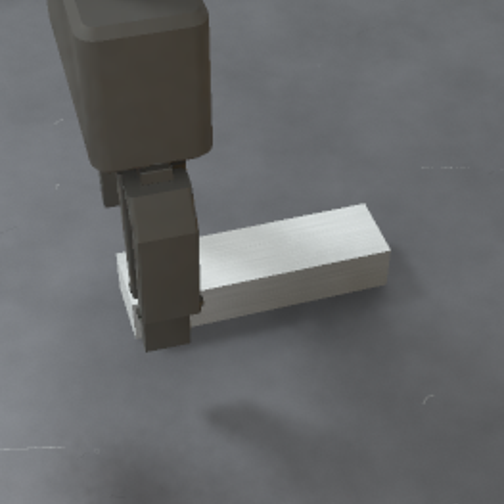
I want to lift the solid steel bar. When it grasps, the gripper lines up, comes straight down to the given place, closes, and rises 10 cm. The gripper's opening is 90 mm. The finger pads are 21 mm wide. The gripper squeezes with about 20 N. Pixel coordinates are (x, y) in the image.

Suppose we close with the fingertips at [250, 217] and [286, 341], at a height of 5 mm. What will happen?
It's held firmly, and lifts cleanly.
